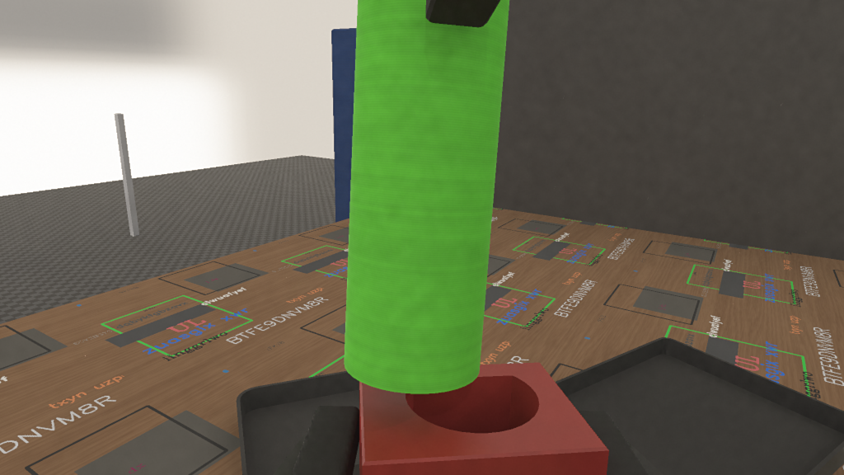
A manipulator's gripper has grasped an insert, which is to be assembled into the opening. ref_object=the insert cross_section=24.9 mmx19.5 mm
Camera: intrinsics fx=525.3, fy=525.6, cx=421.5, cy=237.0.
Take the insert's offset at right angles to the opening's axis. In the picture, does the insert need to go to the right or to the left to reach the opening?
It needs to go to the right.
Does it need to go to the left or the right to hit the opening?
right
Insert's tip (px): (412, 363)
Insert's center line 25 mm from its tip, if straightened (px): (414, 230)
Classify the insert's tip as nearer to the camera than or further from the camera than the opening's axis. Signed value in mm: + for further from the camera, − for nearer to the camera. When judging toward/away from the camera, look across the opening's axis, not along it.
-2.6
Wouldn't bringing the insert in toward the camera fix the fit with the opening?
No
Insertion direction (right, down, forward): [-0.02, 0.98, 0.21]
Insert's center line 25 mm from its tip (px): (420, 229)
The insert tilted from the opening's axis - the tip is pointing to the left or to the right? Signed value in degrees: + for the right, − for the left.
-2
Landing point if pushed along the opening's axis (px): (411, 399)
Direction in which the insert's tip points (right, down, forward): [-0.06, 0.99, 0.16]
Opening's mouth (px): (471, 395)
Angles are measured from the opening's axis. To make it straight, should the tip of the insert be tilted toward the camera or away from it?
The tip should be tilted 3° away from the camera.
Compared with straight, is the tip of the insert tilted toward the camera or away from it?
The tip is tilted 3° toward the camera.
